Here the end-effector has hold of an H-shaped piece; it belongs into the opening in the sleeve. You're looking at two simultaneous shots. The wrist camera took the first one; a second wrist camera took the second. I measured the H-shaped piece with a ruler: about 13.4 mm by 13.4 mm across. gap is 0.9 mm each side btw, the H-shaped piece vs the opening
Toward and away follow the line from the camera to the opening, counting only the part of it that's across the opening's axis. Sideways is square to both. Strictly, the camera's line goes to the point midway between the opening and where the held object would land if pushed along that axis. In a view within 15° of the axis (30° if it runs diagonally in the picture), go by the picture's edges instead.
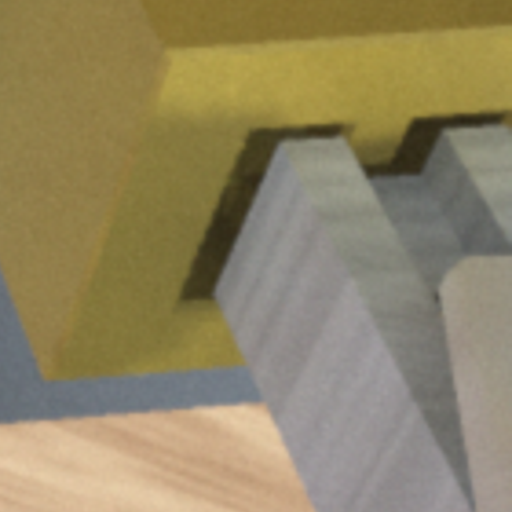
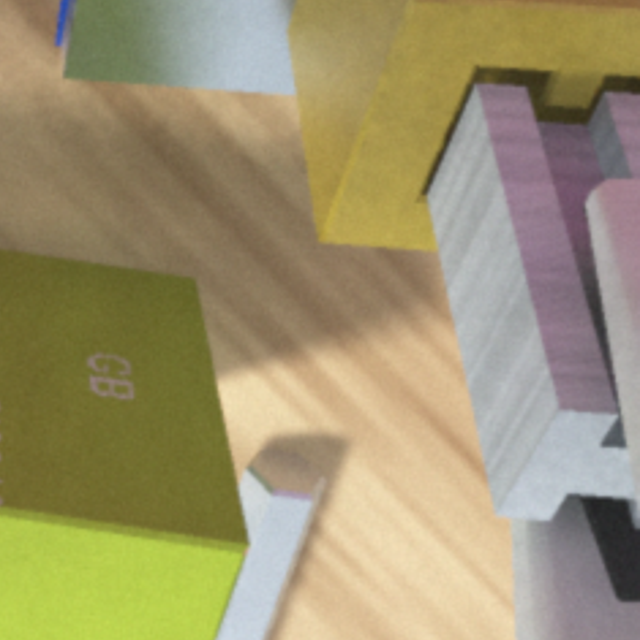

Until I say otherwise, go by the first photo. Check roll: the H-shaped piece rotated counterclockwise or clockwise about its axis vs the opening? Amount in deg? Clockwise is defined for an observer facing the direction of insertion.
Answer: 0°

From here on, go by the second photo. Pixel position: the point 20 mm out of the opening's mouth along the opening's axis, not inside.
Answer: [604, 347]

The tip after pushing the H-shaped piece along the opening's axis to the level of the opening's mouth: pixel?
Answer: [535, 146]

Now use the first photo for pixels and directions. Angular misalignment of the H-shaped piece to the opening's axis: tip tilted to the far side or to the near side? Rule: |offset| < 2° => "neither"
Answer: neither

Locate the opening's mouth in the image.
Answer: [339, 215]

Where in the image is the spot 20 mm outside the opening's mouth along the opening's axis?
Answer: [485, 489]

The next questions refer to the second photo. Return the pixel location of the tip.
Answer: [536, 148]

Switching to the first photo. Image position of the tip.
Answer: [355, 212]

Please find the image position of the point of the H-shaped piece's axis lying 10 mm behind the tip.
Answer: [425, 343]

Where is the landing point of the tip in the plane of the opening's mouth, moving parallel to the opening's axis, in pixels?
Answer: [354, 210]

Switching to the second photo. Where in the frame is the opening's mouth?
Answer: [547, 144]
